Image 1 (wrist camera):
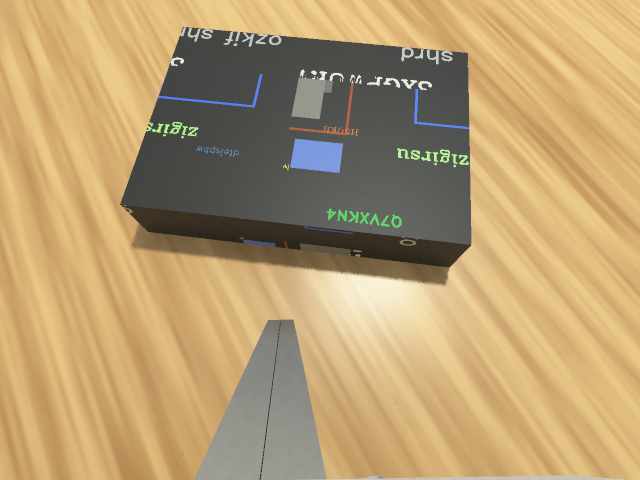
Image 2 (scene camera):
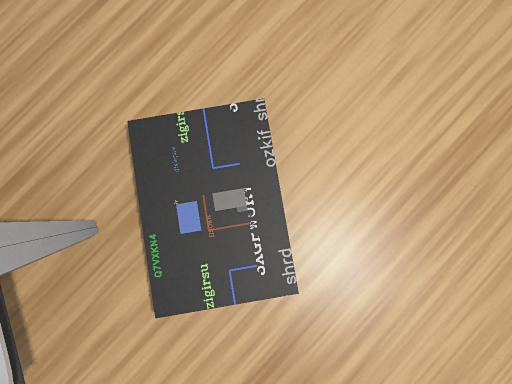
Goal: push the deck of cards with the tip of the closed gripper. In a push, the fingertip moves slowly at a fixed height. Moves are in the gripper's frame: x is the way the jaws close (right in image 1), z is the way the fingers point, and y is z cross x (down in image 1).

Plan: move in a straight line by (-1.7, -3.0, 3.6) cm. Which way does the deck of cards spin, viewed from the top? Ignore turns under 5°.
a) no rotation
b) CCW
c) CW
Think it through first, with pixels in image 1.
The push goes from (282, 332) to (231, 179).
In image 1, it goes mostly up.
The center of mass is at (309, 141). Projected to the push's height, it's at (310, 146).
The push's line passes left of the center of mass.
Pushing up, left of the center of mass, turns it clockwise.
Answer: c
